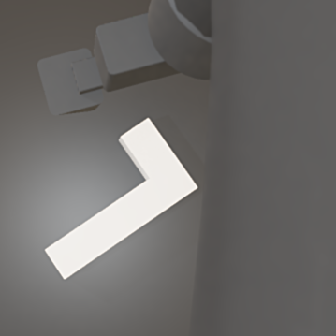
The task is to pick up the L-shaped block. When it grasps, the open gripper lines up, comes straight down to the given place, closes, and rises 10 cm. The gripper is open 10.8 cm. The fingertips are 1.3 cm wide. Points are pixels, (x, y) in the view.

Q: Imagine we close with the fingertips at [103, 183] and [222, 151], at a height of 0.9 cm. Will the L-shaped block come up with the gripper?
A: Yes
